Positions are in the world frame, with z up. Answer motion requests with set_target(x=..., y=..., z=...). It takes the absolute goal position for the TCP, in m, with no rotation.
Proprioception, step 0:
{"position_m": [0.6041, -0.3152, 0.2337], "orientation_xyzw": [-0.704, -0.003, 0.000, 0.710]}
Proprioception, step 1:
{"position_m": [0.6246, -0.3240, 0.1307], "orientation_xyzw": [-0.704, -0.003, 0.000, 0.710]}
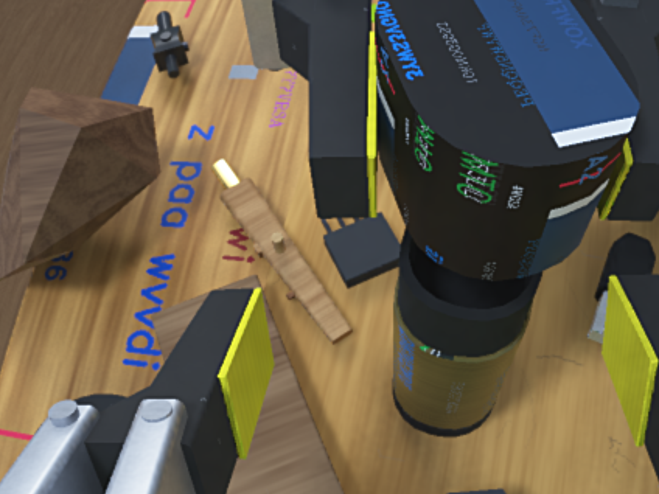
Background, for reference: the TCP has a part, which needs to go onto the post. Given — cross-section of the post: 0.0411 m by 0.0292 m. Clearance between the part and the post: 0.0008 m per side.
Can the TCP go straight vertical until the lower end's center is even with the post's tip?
set_target(x=0.6246, y=-0.3240, z=0.1135)

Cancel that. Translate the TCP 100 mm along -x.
set_target(x=0.5246, y=-0.3240, z=0.1307)
